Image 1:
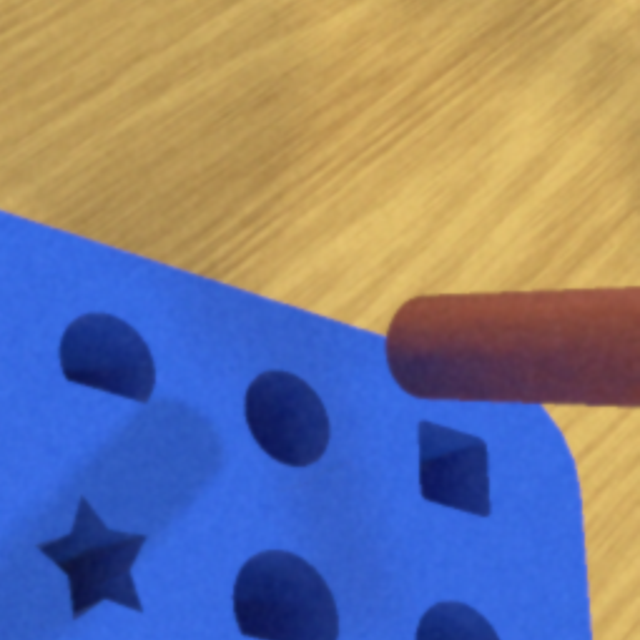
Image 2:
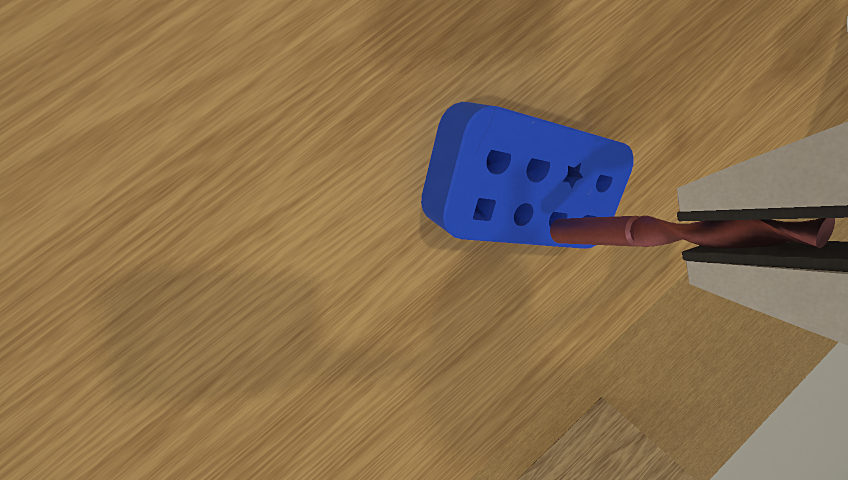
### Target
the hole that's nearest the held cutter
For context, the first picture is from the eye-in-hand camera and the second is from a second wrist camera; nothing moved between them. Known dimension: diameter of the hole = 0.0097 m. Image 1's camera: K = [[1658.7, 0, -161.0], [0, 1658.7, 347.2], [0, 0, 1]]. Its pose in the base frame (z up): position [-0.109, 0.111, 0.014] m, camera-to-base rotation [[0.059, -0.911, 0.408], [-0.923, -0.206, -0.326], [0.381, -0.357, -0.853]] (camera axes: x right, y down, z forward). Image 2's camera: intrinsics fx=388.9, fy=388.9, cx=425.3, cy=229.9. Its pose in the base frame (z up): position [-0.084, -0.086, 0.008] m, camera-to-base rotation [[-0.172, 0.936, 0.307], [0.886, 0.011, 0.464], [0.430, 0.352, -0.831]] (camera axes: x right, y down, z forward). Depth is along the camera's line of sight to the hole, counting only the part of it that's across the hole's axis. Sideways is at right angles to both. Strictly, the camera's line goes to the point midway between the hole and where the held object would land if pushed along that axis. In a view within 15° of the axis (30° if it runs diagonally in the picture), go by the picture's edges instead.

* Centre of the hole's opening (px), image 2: (523, 214)
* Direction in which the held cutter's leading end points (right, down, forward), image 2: [-0.40, 0.00, 0.92]
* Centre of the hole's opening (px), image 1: (287, 418)
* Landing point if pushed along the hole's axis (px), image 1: (283, 418)
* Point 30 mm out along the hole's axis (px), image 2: (581, 243)
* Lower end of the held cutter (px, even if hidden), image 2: (557, 231)
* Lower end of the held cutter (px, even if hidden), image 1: (418, 347)
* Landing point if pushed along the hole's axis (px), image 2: (524, 214)

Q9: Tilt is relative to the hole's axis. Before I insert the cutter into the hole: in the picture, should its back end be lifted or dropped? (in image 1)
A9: Lifted

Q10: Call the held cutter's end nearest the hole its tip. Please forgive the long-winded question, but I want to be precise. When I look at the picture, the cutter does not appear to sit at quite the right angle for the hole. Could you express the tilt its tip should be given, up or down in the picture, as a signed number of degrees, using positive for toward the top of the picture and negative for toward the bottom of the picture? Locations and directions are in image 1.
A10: -19°

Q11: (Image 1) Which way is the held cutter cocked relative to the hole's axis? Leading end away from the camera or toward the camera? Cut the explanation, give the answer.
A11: Away
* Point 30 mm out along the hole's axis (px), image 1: (521, 295)
